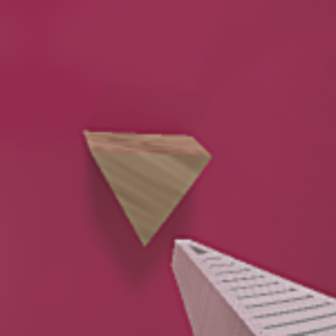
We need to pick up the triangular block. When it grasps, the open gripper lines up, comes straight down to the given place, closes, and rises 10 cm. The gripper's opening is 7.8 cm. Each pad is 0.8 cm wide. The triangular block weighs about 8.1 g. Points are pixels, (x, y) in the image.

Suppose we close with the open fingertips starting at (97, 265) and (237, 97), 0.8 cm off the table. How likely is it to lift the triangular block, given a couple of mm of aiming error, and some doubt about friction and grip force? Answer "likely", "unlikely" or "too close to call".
likely
